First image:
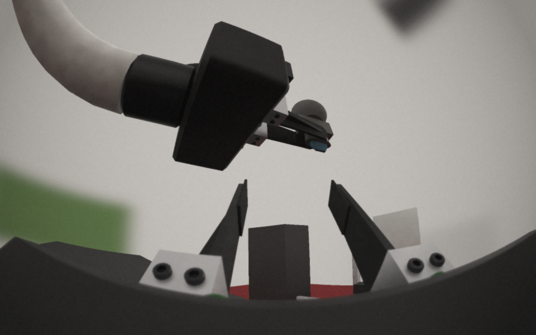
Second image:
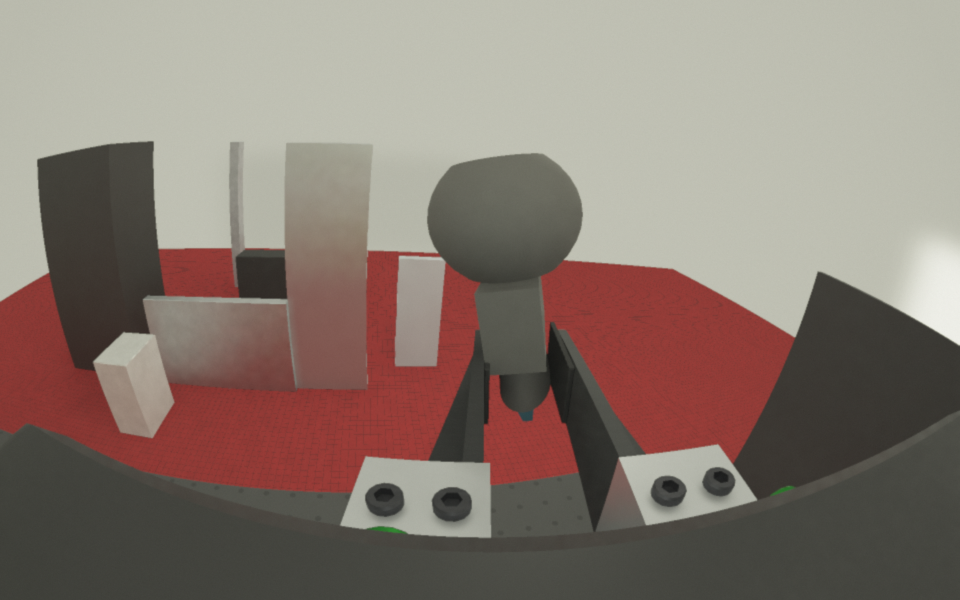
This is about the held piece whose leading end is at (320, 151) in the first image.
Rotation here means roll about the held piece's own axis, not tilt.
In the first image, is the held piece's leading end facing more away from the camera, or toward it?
toward
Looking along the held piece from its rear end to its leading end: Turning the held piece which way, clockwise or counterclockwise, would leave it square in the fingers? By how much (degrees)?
8 degrees counterclockwise
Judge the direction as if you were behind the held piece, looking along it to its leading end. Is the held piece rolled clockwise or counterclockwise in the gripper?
clockwise
